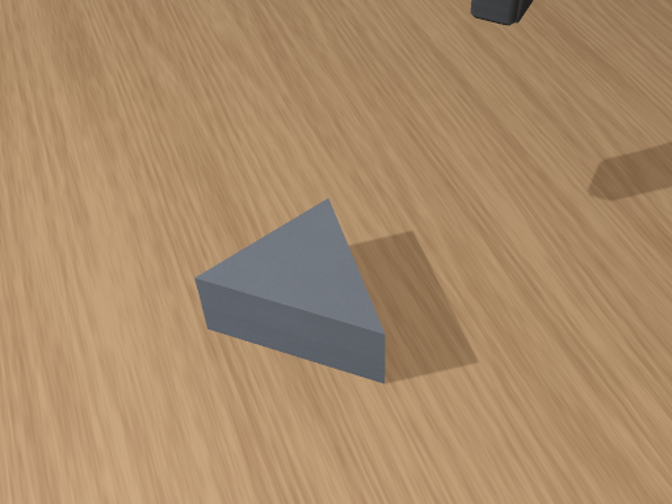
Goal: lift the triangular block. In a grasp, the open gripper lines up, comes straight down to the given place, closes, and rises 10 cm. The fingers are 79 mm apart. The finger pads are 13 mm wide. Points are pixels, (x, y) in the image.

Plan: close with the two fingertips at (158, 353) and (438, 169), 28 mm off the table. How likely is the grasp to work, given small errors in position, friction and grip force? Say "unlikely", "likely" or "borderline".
unlikely
